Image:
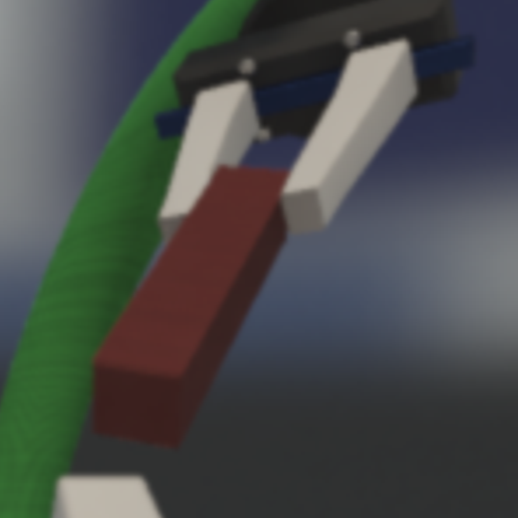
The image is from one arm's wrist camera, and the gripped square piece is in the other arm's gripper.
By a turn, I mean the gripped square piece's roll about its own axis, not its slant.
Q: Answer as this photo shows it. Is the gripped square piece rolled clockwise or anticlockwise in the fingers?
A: clockwise

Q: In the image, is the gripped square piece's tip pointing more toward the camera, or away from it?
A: toward

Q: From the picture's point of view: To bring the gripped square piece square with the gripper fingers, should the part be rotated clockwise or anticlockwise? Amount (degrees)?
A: anticlockwise, 17°

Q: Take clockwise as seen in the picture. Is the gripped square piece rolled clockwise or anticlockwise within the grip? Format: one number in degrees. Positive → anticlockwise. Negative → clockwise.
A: -17
